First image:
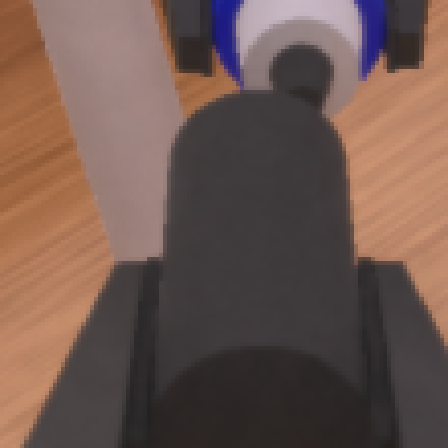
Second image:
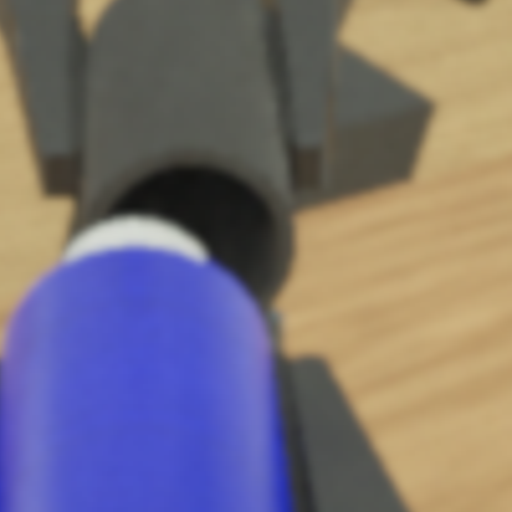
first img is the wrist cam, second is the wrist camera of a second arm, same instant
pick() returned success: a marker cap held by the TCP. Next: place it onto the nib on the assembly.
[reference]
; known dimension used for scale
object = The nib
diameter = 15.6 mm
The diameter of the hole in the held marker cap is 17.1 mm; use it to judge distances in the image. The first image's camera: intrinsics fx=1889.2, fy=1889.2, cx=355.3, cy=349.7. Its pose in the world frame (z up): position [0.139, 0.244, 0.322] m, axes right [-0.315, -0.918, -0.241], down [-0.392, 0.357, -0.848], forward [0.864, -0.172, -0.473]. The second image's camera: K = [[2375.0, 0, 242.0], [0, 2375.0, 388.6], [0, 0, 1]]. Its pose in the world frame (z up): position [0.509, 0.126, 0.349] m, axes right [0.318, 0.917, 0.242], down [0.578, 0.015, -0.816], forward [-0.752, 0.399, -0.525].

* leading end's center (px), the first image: (258, 169)
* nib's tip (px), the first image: (303, 104)
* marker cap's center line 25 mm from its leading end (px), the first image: (259, 287)
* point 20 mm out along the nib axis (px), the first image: (307, 188)
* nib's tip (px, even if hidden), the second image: (133, 255)
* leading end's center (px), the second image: (190, 247)
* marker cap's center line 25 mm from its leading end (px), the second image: (182, 145)
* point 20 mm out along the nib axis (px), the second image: (131, 167)
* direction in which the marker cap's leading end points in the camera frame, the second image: [0.05, 0.47, -0.88]
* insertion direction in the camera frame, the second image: [0.05, 0.47, -0.88]
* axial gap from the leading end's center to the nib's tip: 9.0 mm
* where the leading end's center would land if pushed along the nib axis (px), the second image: (193, 289)
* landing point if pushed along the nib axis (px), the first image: (258, 132)
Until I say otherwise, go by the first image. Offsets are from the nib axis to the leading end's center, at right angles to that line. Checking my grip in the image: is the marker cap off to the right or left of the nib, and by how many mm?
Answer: Left, 5.3 mm
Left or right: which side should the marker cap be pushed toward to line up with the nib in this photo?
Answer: right
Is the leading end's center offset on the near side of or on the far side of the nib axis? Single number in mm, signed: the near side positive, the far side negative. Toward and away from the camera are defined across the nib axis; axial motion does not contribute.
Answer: -3.5
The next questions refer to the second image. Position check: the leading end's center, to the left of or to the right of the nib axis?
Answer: right
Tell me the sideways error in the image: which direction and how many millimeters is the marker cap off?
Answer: Right, 5.2 mm
